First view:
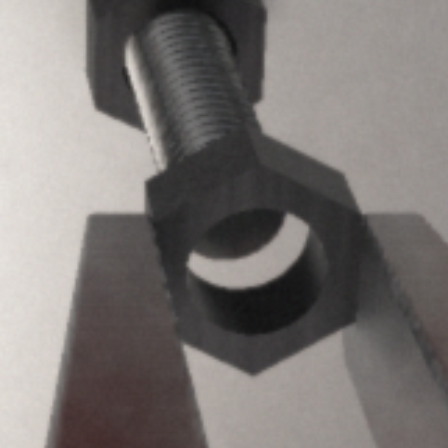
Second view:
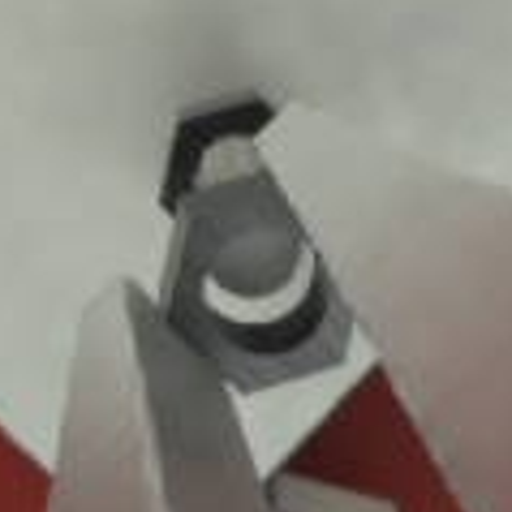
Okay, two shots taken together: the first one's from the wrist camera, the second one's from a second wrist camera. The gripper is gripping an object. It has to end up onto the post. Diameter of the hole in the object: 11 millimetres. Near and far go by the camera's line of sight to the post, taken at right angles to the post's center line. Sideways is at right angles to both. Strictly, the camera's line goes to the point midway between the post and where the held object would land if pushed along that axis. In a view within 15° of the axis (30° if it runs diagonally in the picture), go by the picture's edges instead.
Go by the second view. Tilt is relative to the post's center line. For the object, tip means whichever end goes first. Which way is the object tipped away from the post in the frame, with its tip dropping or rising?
rising
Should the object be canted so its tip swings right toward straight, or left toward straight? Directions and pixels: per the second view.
Right
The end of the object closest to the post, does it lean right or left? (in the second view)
It leans left.
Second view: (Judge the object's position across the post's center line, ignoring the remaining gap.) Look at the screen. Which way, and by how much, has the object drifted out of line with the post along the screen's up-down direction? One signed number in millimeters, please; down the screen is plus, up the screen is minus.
+1 mm
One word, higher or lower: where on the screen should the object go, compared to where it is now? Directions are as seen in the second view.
higher
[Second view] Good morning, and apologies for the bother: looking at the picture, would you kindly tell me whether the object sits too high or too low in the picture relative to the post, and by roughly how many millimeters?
Too low, by 1 mm
